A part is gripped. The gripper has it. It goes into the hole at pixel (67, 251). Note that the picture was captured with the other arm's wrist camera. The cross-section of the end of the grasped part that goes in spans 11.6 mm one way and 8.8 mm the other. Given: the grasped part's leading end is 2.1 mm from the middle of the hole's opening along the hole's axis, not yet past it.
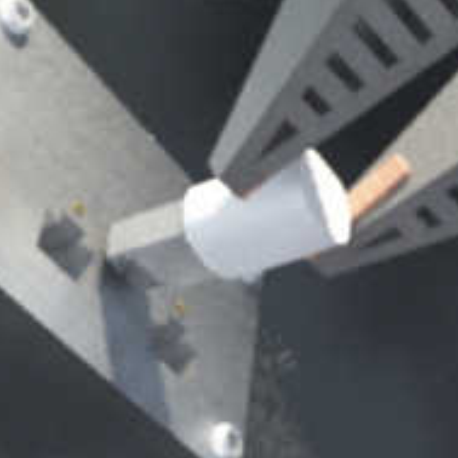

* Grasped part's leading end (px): [129, 261]
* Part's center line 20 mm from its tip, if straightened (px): [238, 225]
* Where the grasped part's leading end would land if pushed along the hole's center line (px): [119, 264]
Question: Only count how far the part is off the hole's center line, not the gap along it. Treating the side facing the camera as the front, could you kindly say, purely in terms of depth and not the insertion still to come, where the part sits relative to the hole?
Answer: Behind it
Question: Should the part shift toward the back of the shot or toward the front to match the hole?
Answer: Toward the front
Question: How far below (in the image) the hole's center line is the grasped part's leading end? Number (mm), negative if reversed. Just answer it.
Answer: 4
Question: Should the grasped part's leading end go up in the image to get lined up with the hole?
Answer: Yes
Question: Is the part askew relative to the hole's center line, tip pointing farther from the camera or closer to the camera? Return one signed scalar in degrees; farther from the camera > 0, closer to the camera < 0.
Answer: 0
